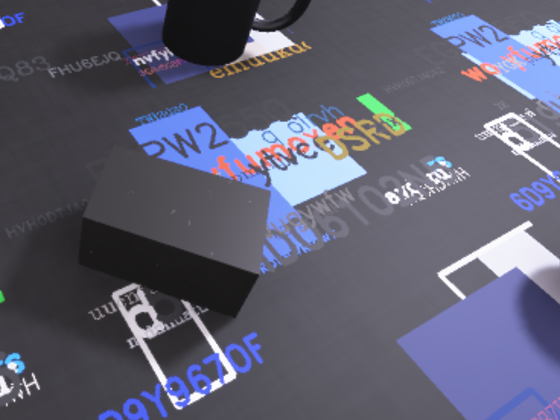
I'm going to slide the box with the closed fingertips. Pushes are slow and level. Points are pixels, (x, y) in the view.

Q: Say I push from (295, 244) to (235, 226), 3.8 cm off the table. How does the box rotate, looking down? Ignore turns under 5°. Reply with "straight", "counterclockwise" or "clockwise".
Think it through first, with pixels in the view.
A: In the view, it goes mostly left.
The center of mass is at (172, 228). Projected to the push's height, it's at (177, 211).
The push's line passes through the center of mass.
Pushing left, through the center of mass, slides it with almost no turn.
Answer: straight
